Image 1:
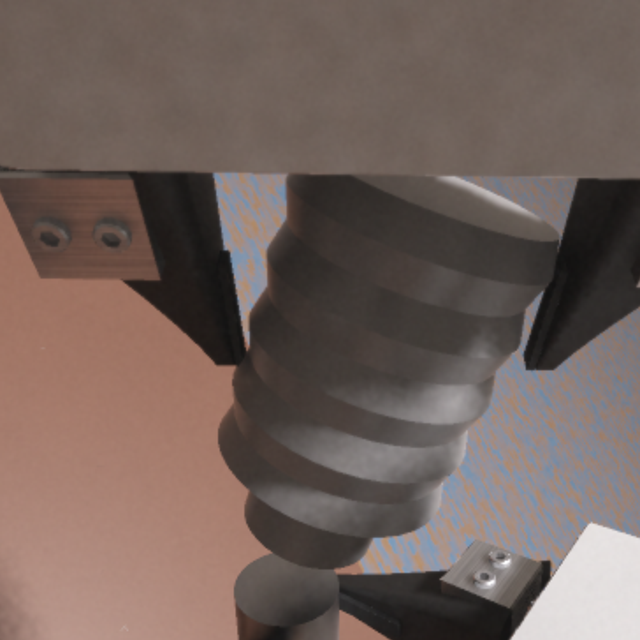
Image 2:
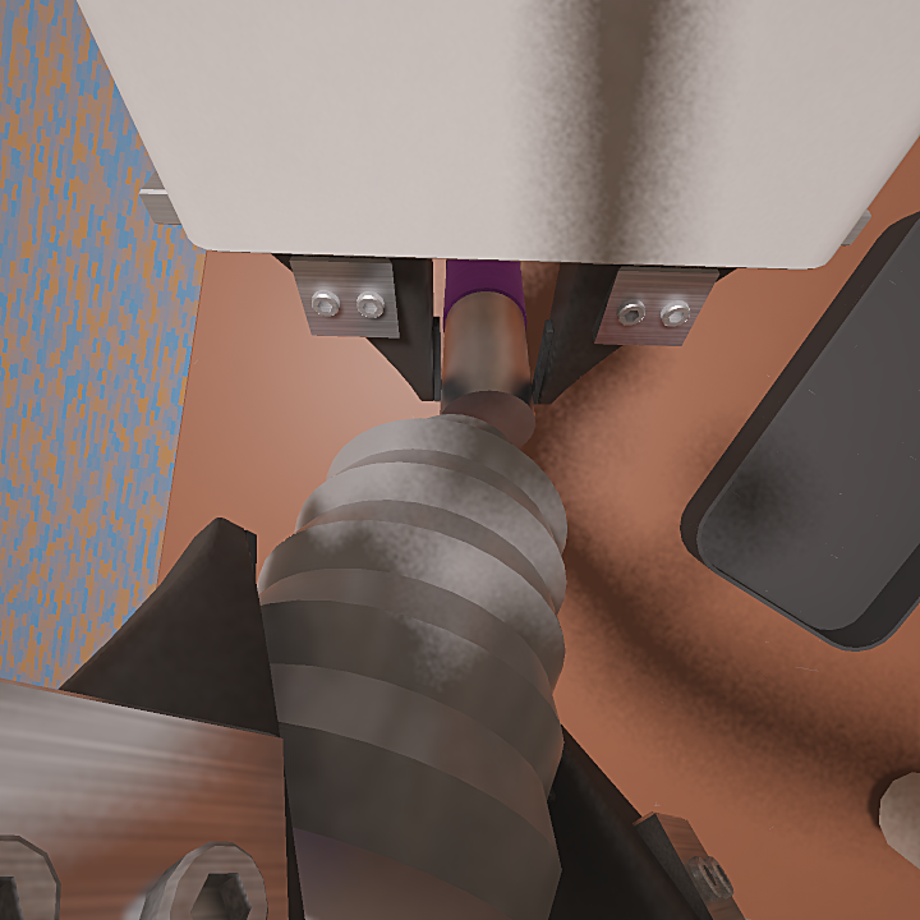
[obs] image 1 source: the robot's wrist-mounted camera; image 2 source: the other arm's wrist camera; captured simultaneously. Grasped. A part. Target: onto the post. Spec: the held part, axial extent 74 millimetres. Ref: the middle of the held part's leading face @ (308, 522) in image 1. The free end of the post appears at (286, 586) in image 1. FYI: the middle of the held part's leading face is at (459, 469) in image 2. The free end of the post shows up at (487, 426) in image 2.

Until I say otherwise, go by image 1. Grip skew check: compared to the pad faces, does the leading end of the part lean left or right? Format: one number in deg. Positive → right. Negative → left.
-17.5

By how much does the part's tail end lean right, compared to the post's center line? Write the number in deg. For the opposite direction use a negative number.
17.4

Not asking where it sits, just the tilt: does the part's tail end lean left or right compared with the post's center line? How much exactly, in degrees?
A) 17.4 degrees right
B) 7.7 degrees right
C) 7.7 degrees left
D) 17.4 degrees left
A

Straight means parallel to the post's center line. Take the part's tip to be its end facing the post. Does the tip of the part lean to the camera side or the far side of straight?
It leans to the far side, by 1.7°.

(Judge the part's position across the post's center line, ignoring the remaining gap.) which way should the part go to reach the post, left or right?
left

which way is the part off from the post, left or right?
right

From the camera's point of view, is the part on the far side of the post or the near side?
The far side
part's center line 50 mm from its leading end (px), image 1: (385, 316)
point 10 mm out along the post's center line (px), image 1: (285, 551)
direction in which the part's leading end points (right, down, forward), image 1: [-0.31, 0.82, 0.48]
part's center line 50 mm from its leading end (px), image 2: (392, 679)
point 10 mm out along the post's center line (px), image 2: (487, 457)
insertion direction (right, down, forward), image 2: [0.02, -0.78, 0.63]
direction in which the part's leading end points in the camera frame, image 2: [0.19, -0.58, 0.79]
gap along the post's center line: 14.3 mm
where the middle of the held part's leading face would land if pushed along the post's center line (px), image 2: (460, 422)
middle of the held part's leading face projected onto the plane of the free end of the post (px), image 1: (309, 571)
